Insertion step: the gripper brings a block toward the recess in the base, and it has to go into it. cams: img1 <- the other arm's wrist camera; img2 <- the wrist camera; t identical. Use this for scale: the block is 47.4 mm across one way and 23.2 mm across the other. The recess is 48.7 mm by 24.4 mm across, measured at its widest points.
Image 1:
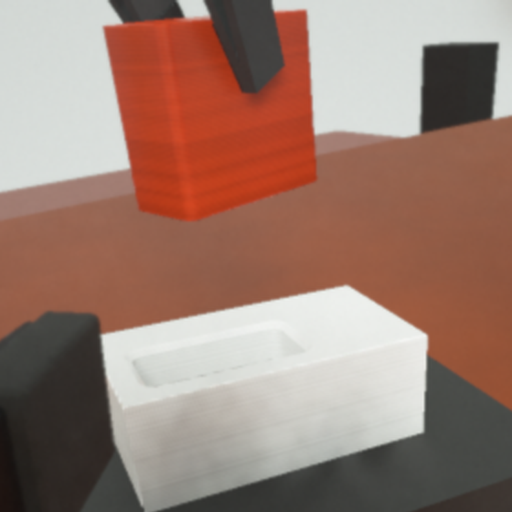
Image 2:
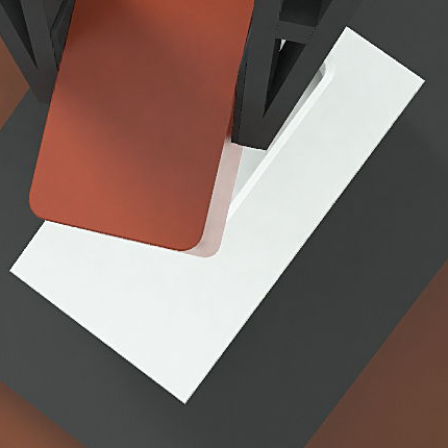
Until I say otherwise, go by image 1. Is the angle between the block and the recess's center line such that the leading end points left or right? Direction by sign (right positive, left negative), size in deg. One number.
1
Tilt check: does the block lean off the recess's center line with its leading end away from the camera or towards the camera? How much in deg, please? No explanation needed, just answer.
Away, 2°
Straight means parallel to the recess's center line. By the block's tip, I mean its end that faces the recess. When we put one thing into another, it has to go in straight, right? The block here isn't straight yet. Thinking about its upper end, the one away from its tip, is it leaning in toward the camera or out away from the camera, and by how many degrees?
In toward the camera, 2 degrees.
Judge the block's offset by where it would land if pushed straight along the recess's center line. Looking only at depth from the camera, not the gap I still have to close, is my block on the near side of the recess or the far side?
It's on the far side.
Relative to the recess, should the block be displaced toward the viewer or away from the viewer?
Toward the viewer
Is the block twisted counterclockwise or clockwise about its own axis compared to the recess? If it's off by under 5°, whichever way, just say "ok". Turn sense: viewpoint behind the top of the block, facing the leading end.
Counterclockwise
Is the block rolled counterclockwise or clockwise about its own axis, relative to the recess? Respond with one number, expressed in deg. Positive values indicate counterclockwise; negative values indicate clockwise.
23
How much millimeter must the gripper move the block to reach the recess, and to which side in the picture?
8.7 mm to the left
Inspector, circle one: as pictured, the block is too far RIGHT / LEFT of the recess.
Right
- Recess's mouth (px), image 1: (218, 350)
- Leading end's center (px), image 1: (231, 194)
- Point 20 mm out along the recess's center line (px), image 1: (210, 286)
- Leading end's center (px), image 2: (183, 117)
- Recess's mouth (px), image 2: (227, 119)
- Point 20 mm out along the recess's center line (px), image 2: (223, 103)
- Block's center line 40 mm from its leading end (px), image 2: (153, 57)
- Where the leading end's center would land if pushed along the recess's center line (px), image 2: (202, 148)
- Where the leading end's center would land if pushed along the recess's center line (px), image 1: (247, 345)
